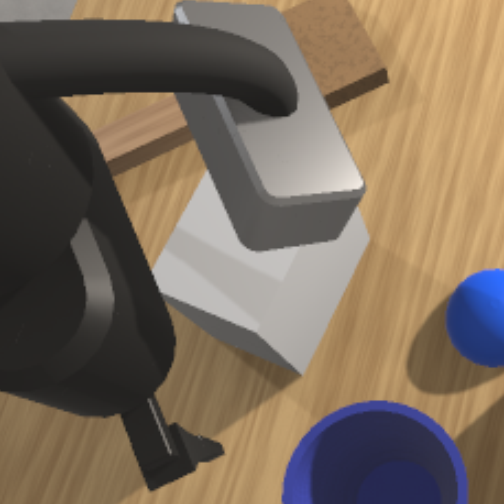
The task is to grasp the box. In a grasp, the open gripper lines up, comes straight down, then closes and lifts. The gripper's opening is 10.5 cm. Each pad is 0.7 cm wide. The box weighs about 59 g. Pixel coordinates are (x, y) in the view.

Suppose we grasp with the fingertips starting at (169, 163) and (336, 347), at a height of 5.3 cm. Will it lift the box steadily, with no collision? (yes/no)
yes
